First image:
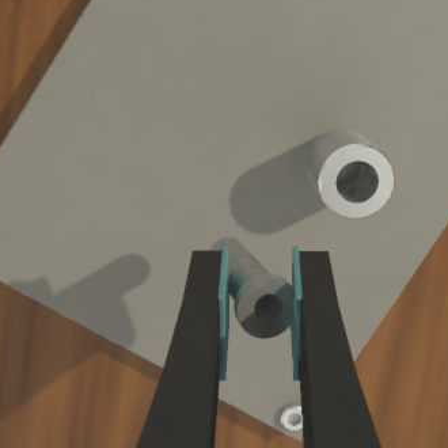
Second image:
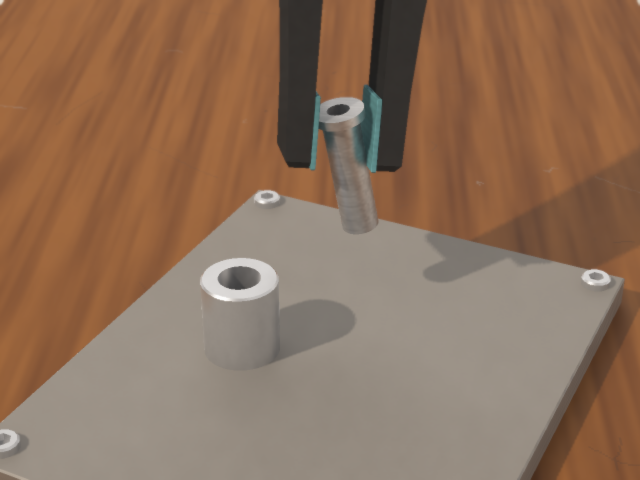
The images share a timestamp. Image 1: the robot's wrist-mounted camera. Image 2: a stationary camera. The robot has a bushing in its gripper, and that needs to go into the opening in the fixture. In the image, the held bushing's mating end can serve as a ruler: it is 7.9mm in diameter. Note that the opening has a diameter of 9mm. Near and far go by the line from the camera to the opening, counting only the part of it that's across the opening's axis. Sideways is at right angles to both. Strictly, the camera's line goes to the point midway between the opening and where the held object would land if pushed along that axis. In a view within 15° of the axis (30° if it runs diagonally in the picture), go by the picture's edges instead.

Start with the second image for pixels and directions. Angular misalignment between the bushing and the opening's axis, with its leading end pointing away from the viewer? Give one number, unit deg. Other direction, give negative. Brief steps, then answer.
Leading end at (360, 223)
20 mm back along its center line: (344, 144)
If it were straight, that would be at (361, 141)
The difference has a component of 1.6 px toward the viewer
At about 2.17 px/mm, that's 1.6 / 2.17 = 0.7 mm
Its rear end leans asin(0.7 / 20) = 2° that way, so its leading end points away from the viewer
Answer: +2
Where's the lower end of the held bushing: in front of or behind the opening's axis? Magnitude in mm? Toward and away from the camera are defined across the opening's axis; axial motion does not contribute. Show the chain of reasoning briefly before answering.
The second image: leading end at (360, 223), opening at (239, 277)
The first image: leading end at (227, 255), opening at (357, 182)
Let g be the gap along the axis, d the offset away from the second image's camera, and s the offset to the right in the second image
s ≈ 25.7 mm
In the second image it looks 10.5 mm out along the axis: 0.84 g + 0.54 d - 0.03 s = 10.5
In the first image it looks -29.3 mm across the axis (right is positive): -0.75 d - 0.66 s = -29.3
Solving: g = 2.8 mm, d = 16.5 mm
Answer: behind, 16.5 mm
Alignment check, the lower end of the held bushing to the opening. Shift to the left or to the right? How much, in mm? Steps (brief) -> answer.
Leading end at (360, 223), opening at (239, 277)
Gap along the axis ≈ 2.9 mm
Pushed straight in, it lands at (360, 235)
Its miss has a component of 121.2 px to the right
Scale that way ≈ 4.72 px/mm
Offset = 121.2 / 4.72 = 25.7 mm
Answer: left, 25.7 mm
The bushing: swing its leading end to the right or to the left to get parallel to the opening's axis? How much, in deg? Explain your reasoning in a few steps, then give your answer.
Leading end at (360, 223)
20 mm back along its center line: (344, 144)
If it were straight, that would be at (361, 141)
The difference has a component of 17.2 px to the left
At about 4.81 px/mm, that's 17.2 / 4.81 = 3.6 mm
Its rear end leans asin(3.6 / 20) = 10° that way, so its leading end points to the right
Answer: left, 10°
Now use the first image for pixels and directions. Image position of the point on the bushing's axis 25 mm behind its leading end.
(262, 301)
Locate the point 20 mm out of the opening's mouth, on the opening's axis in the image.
(382, 209)
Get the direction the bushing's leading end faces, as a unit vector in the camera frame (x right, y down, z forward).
[-0.29, -0.14, 0.95]
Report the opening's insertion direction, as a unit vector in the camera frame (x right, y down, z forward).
[-0.12, -0.17, 0.98]
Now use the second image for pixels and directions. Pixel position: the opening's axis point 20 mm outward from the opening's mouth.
(235, 192)
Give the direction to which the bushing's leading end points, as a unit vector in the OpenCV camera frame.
[0.18, 0.82, 0.54]
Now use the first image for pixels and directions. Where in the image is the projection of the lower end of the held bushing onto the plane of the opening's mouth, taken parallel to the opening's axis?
(226, 251)
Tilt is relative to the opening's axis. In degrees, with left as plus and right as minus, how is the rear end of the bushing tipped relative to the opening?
-10°
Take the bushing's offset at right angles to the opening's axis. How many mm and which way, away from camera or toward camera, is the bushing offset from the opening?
0.7 mm away from the camera.
